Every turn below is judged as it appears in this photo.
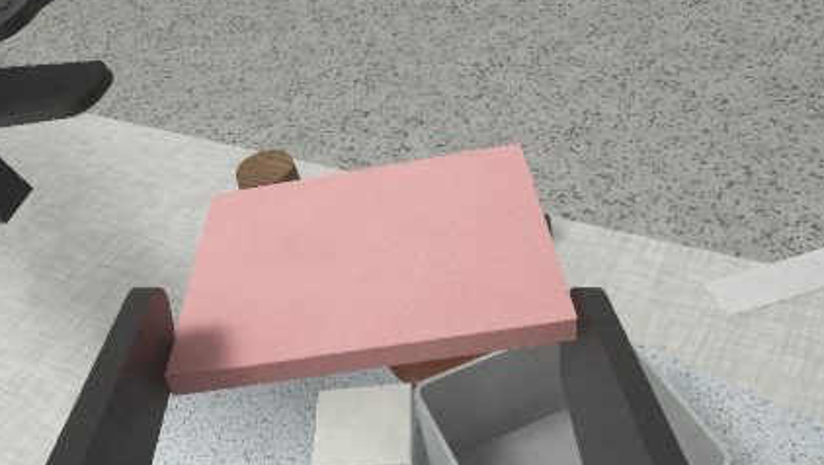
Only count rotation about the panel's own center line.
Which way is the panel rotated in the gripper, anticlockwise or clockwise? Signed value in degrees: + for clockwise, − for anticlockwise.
-10
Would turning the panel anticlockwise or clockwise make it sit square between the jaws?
clockwise
